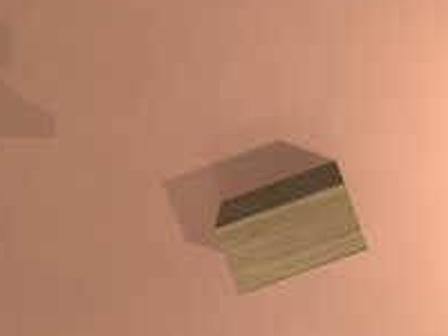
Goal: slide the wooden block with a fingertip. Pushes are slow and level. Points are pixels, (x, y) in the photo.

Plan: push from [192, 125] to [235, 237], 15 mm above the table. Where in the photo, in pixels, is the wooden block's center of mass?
[290, 224]

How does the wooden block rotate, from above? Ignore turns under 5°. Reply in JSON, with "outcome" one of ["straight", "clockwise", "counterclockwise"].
{"outcome": "counterclockwise"}
